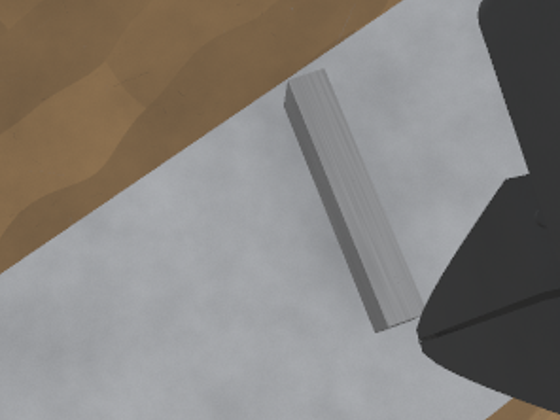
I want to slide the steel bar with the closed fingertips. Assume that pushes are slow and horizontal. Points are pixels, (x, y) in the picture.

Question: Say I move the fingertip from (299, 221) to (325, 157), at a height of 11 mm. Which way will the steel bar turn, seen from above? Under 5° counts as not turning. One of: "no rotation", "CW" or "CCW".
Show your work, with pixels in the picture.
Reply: In the picture, it goes mostly up.
The center of mass is at (349, 201).
The push's line passes left of the center of mass.
Pushing up, left of the center of mass, turns it clockwise.
Answer: CW
